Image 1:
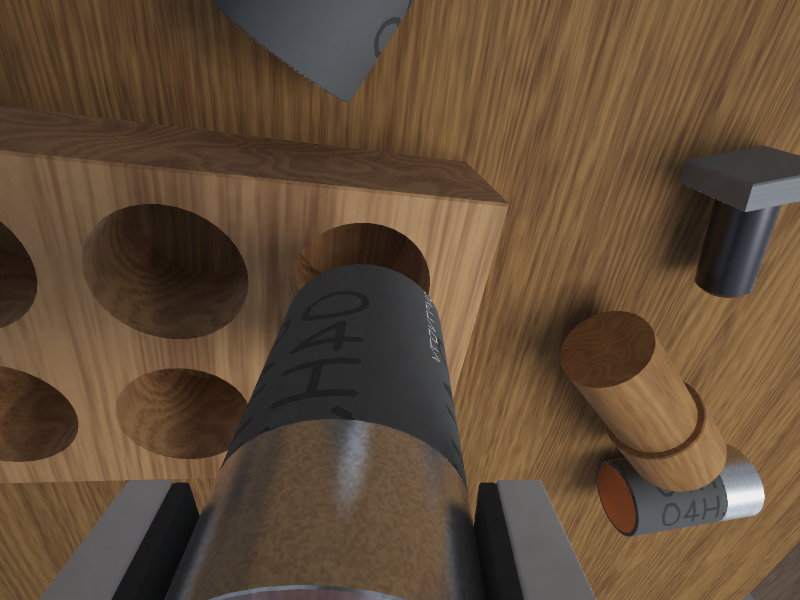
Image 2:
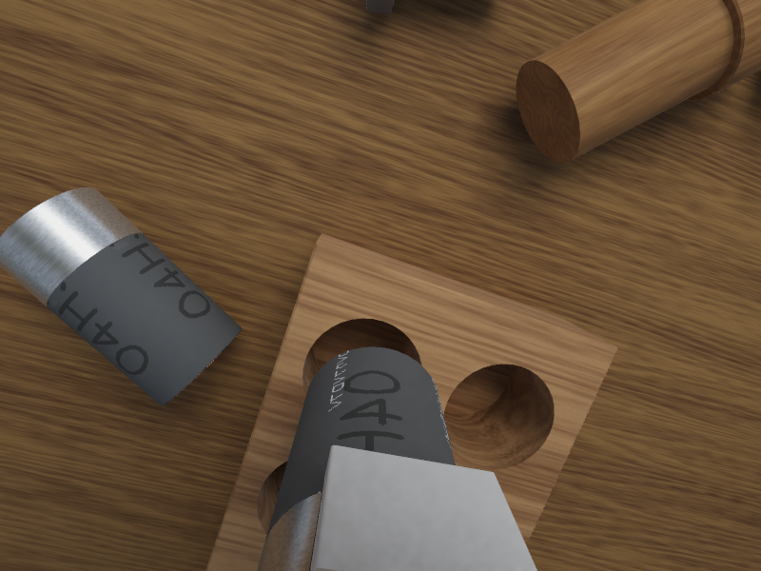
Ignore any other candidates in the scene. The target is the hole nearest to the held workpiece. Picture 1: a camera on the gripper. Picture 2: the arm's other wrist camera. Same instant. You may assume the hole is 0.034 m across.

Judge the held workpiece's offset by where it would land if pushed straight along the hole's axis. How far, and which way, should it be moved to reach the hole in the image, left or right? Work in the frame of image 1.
0.9 mm right
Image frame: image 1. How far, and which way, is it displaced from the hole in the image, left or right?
0.9 mm left
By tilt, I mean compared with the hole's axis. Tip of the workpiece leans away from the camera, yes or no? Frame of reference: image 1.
Yes
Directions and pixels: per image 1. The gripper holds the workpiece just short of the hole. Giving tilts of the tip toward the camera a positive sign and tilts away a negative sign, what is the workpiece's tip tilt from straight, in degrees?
-4°
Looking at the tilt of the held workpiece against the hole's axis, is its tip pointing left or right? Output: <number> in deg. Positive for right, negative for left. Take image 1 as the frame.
8
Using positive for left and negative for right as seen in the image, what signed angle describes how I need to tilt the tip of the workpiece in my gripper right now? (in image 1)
8°
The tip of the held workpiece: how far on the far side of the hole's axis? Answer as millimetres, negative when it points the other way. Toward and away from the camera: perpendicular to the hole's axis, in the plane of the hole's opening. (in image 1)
1.6
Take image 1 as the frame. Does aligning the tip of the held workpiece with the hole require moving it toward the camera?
Yes
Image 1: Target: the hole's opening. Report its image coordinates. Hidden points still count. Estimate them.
[361, 288]
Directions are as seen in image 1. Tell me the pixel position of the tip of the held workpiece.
[363, 334]
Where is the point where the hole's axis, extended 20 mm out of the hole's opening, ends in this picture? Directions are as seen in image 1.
[368, 338]
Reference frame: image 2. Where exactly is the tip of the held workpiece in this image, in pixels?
[372, 406]
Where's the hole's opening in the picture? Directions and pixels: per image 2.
[363, 376]
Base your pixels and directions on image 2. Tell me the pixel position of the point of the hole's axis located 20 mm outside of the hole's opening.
[367, 409]
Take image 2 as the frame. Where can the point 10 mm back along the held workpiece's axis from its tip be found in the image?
[372, 432]
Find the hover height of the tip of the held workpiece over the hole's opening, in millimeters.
16.2
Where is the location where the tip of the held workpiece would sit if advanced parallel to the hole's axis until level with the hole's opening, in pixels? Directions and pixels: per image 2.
[368, 379]
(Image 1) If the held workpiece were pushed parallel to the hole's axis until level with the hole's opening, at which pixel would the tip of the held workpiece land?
[358, 295]
